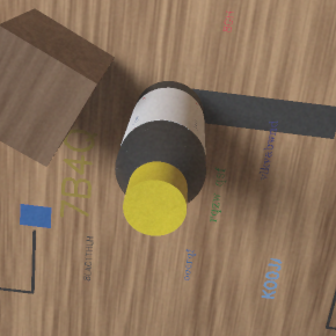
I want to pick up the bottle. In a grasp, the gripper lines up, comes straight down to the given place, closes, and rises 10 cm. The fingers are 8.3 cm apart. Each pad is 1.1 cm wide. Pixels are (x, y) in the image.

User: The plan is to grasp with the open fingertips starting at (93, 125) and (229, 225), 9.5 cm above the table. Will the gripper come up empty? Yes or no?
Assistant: No
